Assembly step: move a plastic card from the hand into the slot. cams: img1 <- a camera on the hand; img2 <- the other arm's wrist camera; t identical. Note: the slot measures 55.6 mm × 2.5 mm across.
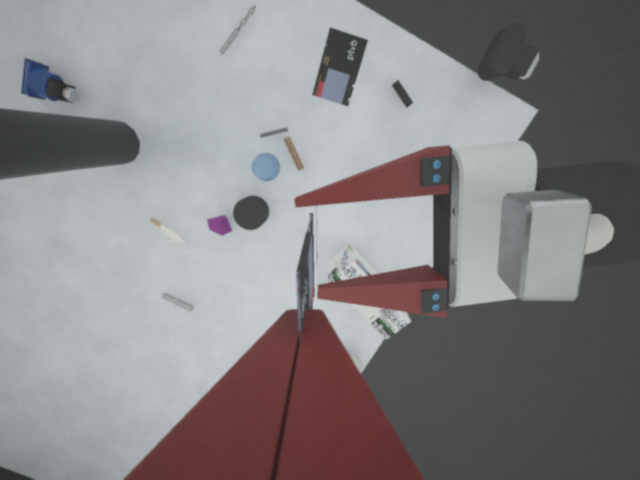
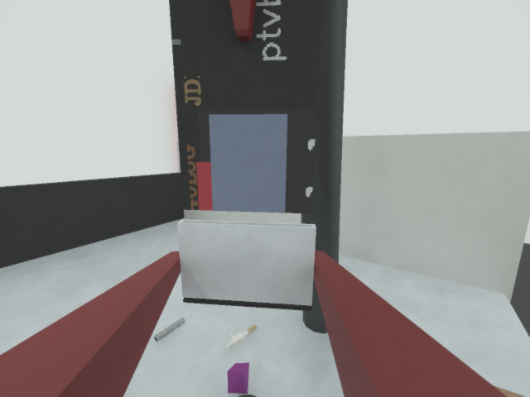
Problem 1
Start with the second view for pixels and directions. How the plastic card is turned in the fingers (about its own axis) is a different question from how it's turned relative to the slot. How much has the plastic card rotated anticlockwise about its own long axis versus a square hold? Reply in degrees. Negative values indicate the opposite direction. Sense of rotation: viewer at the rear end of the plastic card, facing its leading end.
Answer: 0
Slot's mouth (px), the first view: (312, 256)
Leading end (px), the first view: (311, 259)
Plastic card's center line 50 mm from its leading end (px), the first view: (306, 298)
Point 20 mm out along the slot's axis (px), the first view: (310, 268)
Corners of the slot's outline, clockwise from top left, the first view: (309, 212), (313, 212), (314, 297), (311, 297)
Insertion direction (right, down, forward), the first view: [0.02, -0.27, 0.96]
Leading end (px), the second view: (245, 211)
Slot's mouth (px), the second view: (245, 223)
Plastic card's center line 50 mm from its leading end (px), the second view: (244, 82)
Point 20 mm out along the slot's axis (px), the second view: (245, 176)
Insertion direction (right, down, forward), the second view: [-0.01, 0.98, 0.21]
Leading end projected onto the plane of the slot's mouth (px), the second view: (245, 223)
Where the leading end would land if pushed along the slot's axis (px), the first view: (312, 256)

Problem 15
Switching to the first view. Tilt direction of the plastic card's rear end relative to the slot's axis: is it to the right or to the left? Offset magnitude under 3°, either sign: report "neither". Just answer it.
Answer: neither
